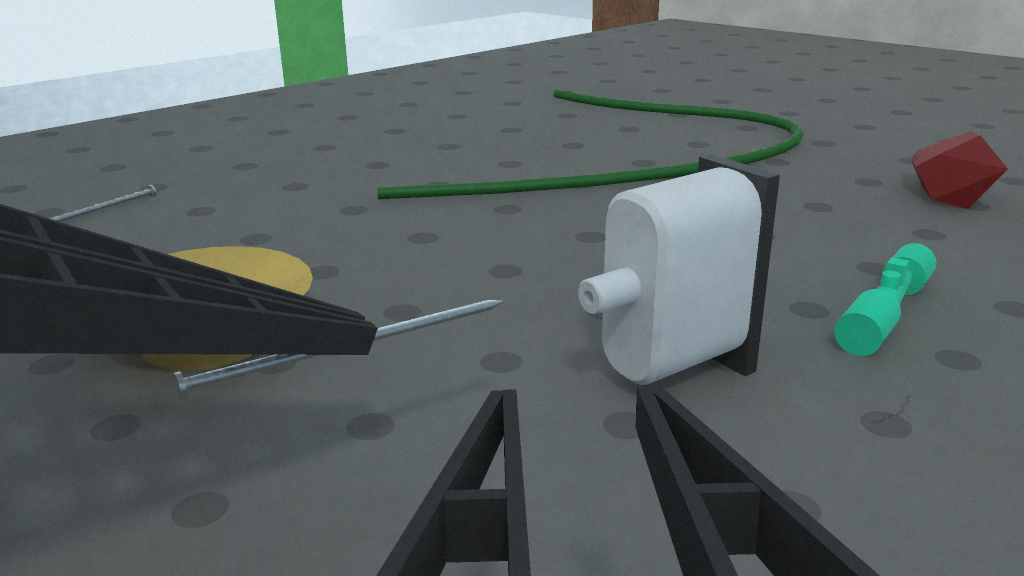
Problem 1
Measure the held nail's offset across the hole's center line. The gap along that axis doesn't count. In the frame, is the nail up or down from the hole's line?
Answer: It's up from the line in the frame.

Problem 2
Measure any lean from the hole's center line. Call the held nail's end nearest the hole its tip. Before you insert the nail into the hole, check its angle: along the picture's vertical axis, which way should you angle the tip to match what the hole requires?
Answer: Up
